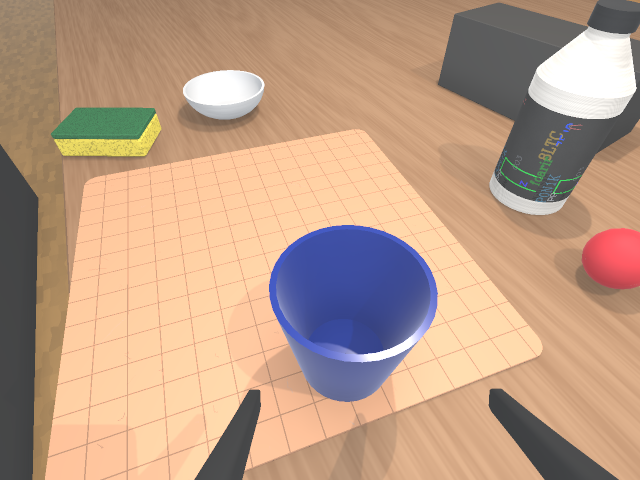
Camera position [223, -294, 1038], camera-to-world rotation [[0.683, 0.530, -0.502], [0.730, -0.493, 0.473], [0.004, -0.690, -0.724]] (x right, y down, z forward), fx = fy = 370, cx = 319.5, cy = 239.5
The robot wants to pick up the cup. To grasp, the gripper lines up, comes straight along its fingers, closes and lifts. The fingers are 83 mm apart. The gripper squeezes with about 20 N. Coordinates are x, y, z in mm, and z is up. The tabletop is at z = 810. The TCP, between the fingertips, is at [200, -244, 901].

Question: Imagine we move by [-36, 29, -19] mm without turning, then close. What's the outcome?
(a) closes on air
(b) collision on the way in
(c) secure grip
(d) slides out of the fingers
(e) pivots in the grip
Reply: c

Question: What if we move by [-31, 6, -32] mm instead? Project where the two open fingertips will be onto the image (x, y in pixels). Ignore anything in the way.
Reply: [238, 367] and [413, 366]
